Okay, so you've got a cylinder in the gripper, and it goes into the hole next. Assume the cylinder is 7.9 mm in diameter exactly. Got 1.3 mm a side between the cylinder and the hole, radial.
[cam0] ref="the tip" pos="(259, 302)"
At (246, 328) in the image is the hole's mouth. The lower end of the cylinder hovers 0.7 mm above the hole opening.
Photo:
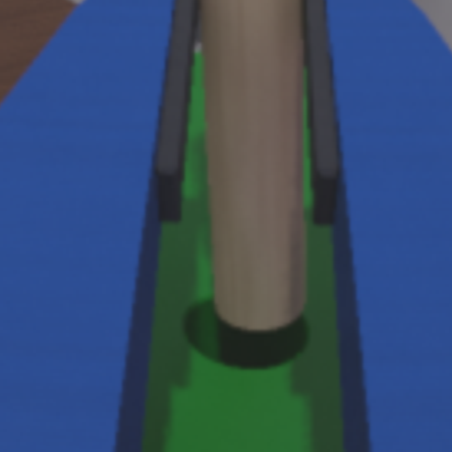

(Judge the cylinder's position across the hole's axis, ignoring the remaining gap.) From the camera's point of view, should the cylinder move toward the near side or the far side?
Toward the near side.
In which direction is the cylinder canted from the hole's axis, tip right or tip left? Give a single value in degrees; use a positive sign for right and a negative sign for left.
8
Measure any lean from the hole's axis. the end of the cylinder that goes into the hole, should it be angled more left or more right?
left
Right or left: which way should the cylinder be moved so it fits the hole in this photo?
left
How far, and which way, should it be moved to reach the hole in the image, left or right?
0.9 mm left
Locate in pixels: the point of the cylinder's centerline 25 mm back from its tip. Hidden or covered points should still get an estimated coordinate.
(252, 50)
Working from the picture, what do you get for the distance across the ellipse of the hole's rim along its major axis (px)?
122 px
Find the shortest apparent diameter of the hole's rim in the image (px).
74 px
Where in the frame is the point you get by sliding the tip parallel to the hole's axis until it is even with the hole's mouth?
(259, 308)
